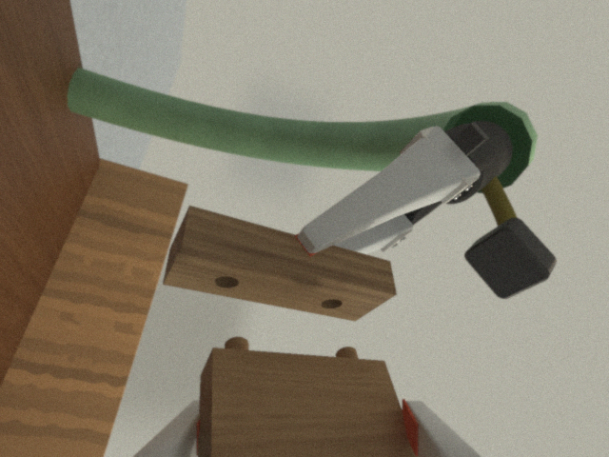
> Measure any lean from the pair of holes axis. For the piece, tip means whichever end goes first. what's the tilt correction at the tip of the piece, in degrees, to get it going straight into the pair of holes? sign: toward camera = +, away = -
+12°
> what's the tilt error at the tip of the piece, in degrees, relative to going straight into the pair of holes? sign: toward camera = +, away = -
-12°
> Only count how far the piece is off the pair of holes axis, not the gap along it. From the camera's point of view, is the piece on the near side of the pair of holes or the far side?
The far side.
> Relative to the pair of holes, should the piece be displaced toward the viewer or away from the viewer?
Toward the viewer
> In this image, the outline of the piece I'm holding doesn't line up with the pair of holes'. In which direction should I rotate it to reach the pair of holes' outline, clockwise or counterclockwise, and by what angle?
Clockwise, 4°.
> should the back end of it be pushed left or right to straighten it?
left
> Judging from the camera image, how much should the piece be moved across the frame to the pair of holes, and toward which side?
4.5 mm toward the left
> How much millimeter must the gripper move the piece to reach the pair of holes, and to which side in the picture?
4.5 mm to the left
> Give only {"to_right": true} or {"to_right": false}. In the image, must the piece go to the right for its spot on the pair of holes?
{"to_right": false}
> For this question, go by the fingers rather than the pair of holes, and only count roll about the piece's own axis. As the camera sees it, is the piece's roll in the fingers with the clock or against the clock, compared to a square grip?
with the clock
